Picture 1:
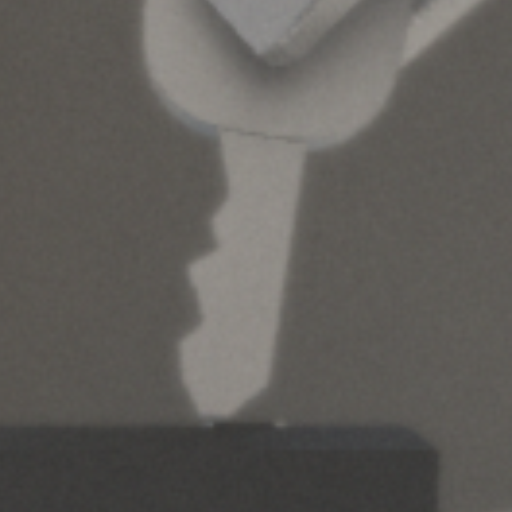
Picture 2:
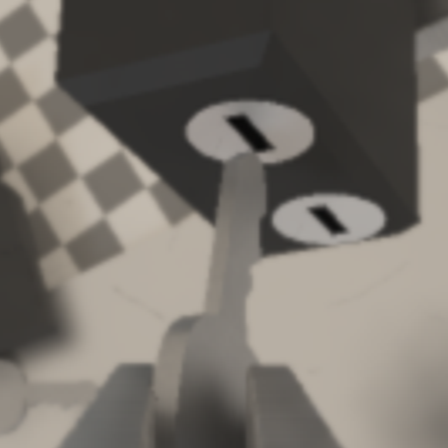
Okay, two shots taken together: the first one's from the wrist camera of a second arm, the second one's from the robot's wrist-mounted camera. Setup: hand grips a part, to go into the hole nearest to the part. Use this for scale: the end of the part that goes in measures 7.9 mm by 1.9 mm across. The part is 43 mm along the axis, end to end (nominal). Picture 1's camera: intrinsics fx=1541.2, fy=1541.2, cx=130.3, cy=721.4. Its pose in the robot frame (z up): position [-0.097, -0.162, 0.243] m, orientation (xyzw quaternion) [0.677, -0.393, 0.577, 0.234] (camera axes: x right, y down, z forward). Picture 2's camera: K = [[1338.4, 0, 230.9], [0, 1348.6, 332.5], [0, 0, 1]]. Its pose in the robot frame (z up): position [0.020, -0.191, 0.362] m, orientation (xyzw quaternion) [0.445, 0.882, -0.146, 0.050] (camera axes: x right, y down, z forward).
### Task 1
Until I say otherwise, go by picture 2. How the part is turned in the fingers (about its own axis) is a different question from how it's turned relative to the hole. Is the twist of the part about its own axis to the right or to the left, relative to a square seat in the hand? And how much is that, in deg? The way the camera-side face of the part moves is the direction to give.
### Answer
26° left

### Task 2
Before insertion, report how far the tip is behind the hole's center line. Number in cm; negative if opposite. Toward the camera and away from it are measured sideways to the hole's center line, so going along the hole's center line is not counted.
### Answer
0.22

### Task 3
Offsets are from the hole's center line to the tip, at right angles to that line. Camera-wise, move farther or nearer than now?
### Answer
Nearer

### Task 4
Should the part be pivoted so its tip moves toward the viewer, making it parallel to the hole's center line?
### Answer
Yes

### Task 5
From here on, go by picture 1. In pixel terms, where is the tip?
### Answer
(212, 415)

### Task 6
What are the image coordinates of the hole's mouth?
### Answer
(238, 436)

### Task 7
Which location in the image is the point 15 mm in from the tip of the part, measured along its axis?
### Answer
(242, 230)

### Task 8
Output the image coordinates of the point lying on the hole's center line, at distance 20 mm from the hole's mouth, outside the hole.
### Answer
(238, 183)

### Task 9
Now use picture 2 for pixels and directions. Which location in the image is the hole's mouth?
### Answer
(250, 133)

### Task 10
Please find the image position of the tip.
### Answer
(250, 158)

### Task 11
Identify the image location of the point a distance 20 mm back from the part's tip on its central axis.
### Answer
(229, 316)

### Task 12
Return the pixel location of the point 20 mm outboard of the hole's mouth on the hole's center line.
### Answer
(245, 304)

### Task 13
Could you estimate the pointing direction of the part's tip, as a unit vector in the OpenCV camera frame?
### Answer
[0.12, -0.87, 0.47]

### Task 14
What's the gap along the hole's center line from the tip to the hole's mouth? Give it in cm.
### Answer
0.18 cm

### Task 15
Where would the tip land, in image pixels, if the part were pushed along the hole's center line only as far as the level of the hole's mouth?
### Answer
(251, 143)

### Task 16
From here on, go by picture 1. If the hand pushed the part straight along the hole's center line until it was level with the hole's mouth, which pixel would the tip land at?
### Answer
(212, 438)

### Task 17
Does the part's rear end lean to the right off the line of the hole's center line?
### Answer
Yes

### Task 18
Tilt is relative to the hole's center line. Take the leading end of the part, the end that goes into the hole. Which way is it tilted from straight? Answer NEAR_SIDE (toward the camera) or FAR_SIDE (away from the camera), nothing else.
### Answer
NEAR_SIDE
